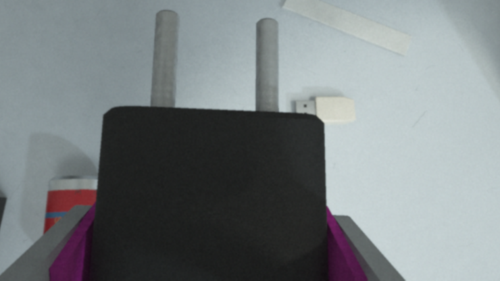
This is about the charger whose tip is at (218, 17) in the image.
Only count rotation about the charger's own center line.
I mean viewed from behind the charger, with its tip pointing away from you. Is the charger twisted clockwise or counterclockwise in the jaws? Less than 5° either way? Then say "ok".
Clockwise
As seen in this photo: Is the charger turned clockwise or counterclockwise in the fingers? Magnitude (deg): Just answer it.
Clockwise, 6°
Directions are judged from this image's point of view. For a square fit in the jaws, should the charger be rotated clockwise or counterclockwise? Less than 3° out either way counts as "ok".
Counterclockwise
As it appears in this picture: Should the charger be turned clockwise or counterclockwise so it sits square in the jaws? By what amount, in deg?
Counterclockwise, 6°
